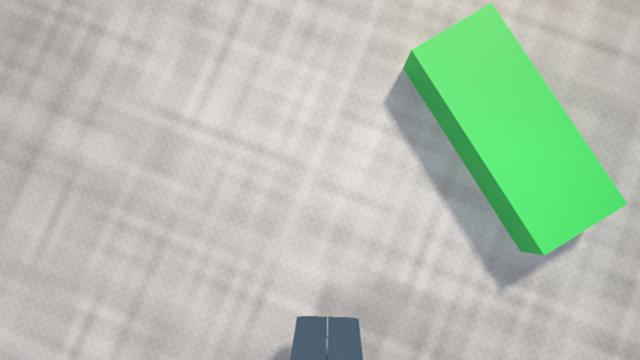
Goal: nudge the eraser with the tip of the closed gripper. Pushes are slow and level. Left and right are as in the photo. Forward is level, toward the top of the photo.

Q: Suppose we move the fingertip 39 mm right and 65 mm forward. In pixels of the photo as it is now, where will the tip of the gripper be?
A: (494, 47)

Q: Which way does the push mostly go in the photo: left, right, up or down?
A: up

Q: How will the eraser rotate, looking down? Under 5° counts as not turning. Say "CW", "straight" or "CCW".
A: CW

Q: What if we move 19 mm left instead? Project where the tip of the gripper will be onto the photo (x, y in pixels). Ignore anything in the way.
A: (241, 336)

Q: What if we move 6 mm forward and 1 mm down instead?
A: (327, 308)
